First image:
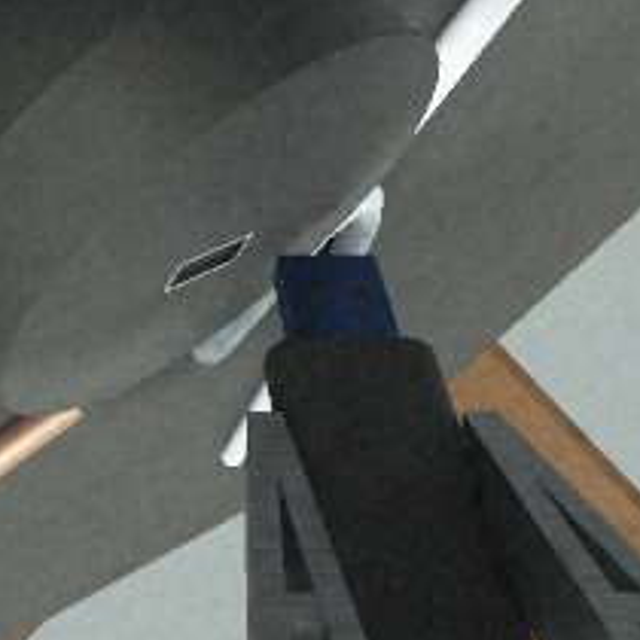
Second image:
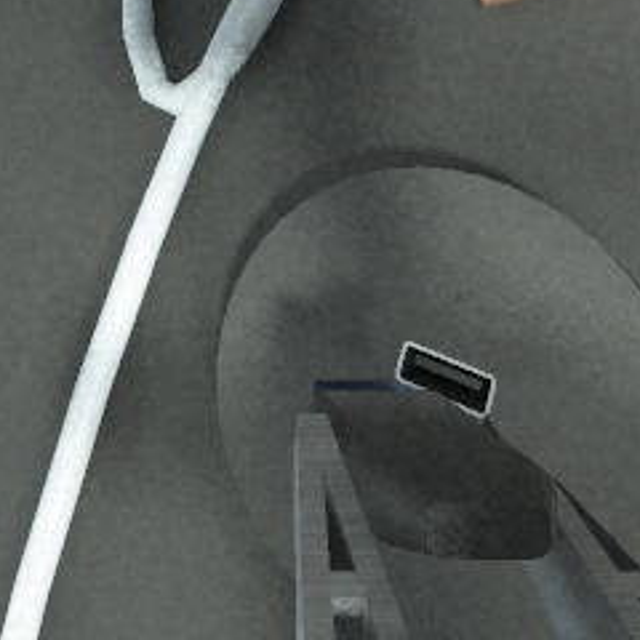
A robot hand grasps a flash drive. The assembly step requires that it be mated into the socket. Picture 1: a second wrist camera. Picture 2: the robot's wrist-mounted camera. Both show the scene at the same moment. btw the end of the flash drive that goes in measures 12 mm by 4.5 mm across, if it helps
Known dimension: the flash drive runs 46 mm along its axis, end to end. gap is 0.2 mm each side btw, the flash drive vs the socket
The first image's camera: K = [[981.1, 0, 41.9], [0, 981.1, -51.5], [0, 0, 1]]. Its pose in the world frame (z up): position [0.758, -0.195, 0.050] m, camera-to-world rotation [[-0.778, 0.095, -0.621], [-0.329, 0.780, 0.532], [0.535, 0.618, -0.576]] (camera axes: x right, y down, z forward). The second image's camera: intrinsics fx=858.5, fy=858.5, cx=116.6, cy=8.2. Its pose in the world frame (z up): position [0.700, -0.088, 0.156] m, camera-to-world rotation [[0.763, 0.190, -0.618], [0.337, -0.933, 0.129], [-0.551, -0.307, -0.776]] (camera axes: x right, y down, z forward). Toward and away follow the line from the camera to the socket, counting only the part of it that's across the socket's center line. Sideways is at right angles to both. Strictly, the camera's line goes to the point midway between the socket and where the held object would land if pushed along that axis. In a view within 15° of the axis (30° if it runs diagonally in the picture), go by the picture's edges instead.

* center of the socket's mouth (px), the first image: (209, 262)
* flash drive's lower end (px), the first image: (322, 264)
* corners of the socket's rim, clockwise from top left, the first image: (182, 265), (250, 235), (233, 258), (166, 289)
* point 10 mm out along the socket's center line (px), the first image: (262, 329)
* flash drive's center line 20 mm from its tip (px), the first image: (365, 425)
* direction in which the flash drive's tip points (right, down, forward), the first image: [0.01, -0.59, 0.81]
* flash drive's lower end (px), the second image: (356, 395)
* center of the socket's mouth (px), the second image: (444, 378)
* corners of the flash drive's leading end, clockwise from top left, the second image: (313, 379), (396, 379), (398, 412), (315, 412)
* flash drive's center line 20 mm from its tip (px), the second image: (398, 439)
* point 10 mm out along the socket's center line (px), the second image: (425, 380)
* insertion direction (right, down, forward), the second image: [0.55, 0.31, 0.78]
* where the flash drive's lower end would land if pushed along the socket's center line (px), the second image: (374, 393)
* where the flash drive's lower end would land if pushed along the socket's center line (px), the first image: (276, 211)
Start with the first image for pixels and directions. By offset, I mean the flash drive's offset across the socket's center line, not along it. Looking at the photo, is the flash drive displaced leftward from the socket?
No
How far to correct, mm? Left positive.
10.6 mm
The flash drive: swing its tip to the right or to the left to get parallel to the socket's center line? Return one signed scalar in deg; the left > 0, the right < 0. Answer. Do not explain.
24
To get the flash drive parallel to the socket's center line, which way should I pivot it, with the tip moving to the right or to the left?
left
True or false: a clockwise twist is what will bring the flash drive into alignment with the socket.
True
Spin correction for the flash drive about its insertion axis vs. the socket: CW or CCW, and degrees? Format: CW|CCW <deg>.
CW 19
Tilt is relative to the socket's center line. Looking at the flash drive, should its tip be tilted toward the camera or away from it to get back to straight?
toward
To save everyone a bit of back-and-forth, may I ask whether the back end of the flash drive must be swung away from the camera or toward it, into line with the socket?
Away
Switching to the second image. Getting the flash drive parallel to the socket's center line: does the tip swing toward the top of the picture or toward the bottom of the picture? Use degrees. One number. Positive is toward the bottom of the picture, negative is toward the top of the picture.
15
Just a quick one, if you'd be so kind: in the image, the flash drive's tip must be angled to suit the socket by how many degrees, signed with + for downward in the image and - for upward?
+15°
